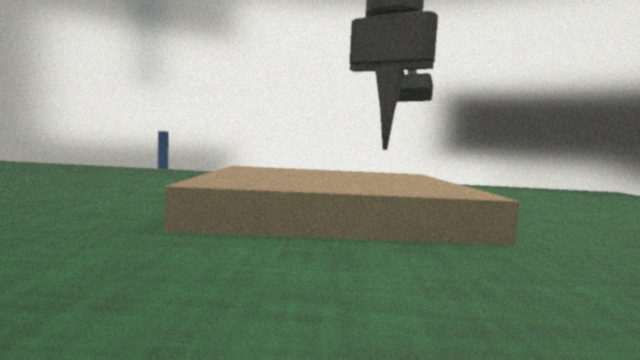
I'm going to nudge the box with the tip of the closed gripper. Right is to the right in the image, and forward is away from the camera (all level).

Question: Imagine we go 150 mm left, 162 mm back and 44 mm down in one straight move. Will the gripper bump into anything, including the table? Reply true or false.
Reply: true
